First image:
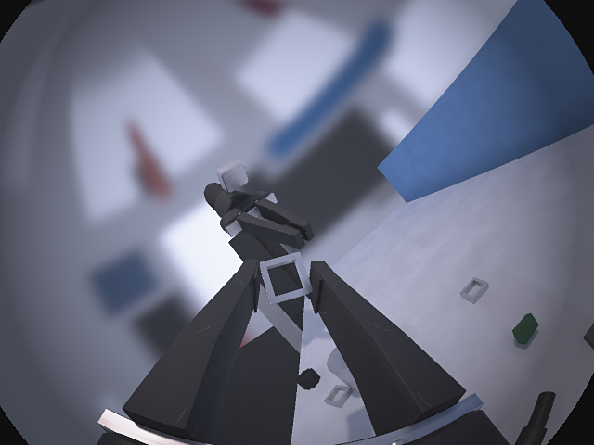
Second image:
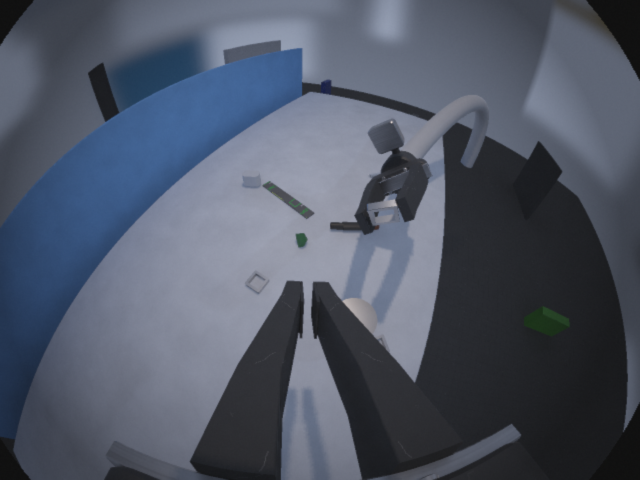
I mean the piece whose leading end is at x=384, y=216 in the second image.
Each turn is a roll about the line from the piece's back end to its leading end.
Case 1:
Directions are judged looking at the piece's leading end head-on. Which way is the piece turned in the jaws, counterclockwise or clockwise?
Clockwise
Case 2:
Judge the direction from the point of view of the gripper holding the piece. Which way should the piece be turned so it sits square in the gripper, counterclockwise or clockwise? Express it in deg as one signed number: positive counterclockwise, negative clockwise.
-18
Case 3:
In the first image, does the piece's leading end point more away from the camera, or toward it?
Away
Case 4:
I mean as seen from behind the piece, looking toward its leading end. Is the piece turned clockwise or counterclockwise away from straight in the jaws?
Counterclockwise
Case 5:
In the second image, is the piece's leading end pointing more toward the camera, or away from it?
Toward
